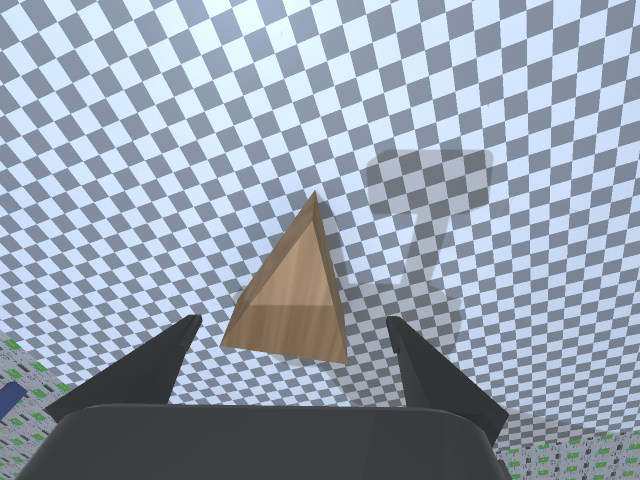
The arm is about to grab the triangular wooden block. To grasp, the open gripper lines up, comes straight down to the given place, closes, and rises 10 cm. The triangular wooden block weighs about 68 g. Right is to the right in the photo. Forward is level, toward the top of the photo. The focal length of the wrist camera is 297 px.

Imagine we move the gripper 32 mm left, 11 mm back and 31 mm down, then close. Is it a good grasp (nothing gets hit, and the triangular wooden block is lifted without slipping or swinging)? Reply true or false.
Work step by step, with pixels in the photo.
Open fingertips: (170, 292) and (318, 293)
Their height above the table: 16 mm
Way in: a finger hits the triangular wooden block at (321, 323).
Answer: false

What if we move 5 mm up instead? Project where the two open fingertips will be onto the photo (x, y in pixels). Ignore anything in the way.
(198, 325) and (388, 327)
